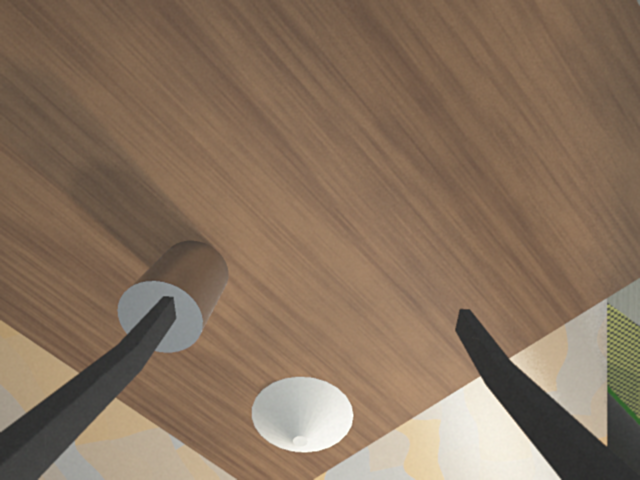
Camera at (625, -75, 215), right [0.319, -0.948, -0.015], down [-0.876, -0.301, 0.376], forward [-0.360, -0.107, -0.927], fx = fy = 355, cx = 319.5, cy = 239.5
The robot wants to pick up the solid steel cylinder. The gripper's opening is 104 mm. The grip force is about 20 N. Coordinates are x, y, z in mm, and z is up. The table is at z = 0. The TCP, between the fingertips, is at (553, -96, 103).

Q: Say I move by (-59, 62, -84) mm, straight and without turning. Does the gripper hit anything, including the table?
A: Yes

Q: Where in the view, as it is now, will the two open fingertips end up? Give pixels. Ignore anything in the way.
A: (113, 281) and (278, 288)

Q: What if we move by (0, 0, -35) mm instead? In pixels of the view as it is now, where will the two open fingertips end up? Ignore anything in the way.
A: (204, 266) and (431, 275)

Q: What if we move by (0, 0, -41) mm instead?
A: (209, 260) and (427, 269)

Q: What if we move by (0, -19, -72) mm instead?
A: (259, 246) and (443, 254)

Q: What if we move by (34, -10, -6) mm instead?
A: (226, 227) and (522, 240)

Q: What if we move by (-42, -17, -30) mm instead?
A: (219, 352) and (428, 361)

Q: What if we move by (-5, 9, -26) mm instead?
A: (176, 277) and (413, 287)

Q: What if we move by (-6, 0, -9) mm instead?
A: (181, 307) and (443, 318)
